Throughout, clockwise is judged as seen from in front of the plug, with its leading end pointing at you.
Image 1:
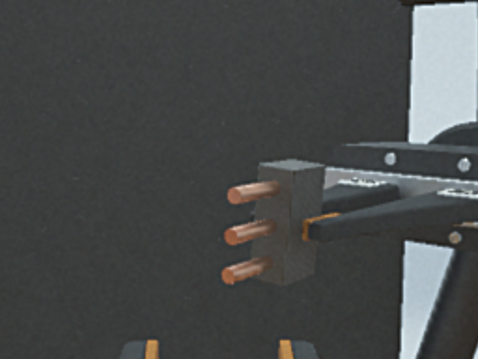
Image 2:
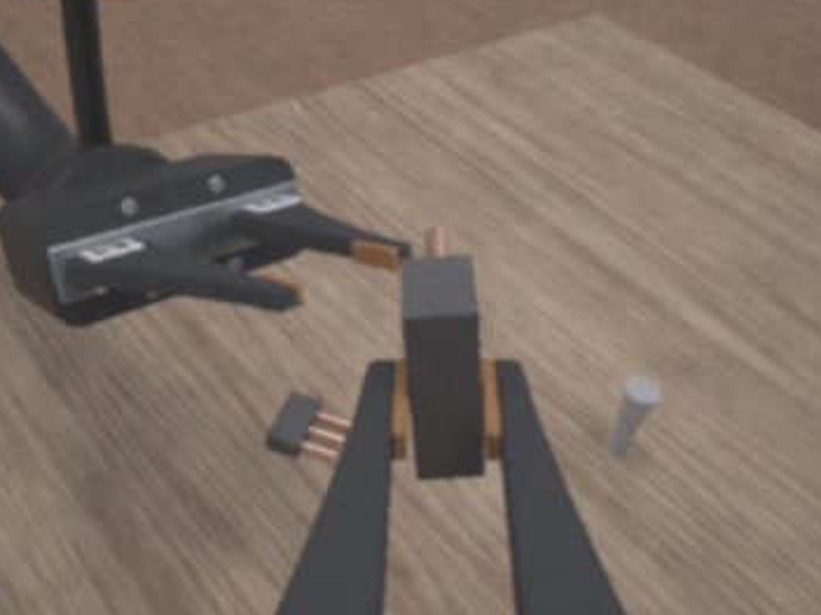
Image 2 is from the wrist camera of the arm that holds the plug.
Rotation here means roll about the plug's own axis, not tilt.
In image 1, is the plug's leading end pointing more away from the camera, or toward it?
Toward
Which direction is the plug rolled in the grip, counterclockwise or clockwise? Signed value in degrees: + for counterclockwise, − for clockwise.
-4
